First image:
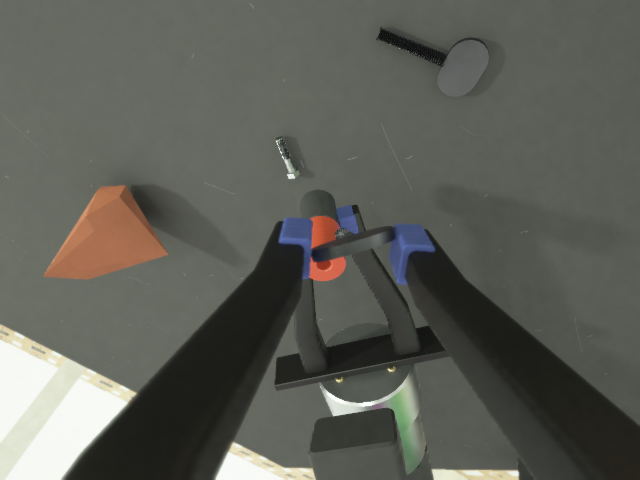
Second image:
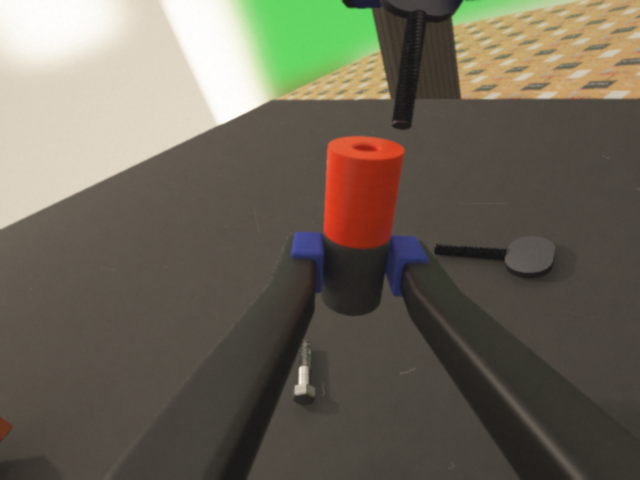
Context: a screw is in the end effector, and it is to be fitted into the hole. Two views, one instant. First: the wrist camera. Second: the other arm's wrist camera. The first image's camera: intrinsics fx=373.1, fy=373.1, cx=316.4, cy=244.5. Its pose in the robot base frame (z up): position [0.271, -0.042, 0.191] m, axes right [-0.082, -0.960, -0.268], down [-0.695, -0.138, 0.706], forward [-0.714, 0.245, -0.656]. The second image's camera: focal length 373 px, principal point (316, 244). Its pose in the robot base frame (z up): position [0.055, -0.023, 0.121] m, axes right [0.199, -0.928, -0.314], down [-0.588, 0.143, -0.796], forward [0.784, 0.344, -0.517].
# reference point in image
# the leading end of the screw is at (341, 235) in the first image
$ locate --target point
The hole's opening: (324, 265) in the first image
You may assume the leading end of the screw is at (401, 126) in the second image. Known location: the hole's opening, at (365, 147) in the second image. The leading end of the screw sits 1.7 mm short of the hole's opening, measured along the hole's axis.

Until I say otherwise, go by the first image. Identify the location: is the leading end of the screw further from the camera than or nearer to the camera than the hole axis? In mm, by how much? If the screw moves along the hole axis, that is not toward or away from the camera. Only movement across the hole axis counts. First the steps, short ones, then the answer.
The first image: tip at (341, 235), hole at (324, 265)
The second image: tip at (401, 126), hole at (365, 147)
Let g be the gap along the axis, d the offset away from the first image's camera, and s the offset to the right in the first image
s ≈ 9.2 mm
In the first image it looks -11.7 mm out along the axis: 0.69 g + 0.73 d - 0.03 s = -11.7
In the second image it looks 6.5 mm out along the axis: 0.96 g - 0.28 d = 6.5
Solving: g = 1.7 mm, d = -17.3 mm
Final answer: nearer, 17.3 mm
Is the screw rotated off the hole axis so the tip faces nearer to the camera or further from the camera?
further
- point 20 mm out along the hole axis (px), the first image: (327, 299)
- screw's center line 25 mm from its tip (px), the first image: (347, 239)
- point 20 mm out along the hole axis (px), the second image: (374, 59)
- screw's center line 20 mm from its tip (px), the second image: (410, 59)
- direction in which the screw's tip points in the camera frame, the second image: [-0.15, 0.99, -0.05]
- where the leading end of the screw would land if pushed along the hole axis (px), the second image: (400, 132)
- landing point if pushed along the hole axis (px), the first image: (341, 232)
